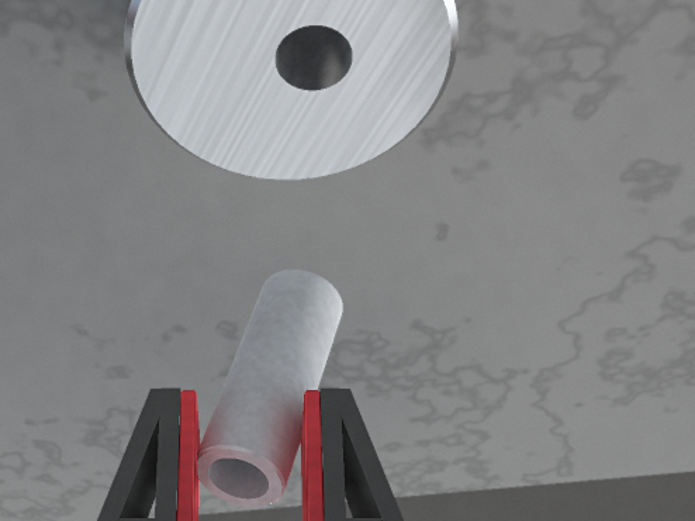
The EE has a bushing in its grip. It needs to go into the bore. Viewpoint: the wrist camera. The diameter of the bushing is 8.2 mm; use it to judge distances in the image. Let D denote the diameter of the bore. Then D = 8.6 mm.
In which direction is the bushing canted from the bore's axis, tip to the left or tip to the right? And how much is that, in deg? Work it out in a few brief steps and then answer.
Tip at (301, 301)
20 mm back along its center line: (246, 456)
If it were straight, that would be at (307, 475)
The difference has a component of 59.2 px to the left
At about 11.4 px/mm, that's 59.2 / 11.4 = 5.2 mm
Its rear end leans asin(5.2 / 20) = 15° that way, so its tip points to the right
Answer: 15° right
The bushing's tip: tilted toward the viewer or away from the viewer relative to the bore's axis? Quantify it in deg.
7° away
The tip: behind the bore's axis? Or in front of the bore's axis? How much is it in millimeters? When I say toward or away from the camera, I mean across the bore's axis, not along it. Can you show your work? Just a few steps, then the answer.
Tip at (301, 301), bore at (313, 58)
Gap along the axis ≈ 32.0 mm
Pushed straight in, it lands at (294, 83)
Its miss has a component of 23.3 px away from the viewer
Scale that way ≈ 7.48 px/mm
Offset = 23.3 / 7.48 = 3.1 mm
Answer: 3.1 mm behind
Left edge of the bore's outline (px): (275, 61)
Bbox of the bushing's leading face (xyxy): [261, 269, 342, 332]
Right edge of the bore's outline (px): (352, 56)
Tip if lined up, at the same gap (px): (323, 279)
